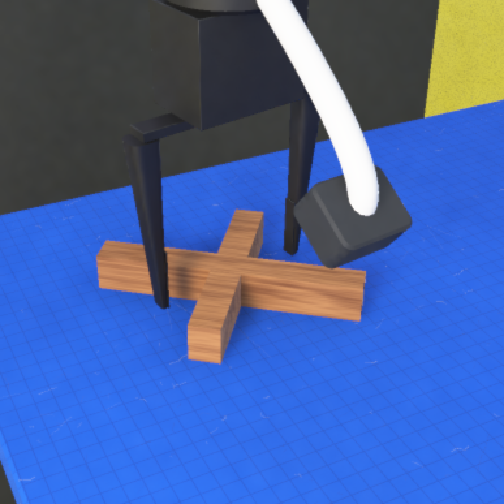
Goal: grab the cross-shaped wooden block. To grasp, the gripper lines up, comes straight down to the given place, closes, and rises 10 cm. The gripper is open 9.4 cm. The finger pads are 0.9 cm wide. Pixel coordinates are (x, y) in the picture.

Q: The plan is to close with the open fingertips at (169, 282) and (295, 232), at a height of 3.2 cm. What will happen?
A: The fingers miss it, and close on air.
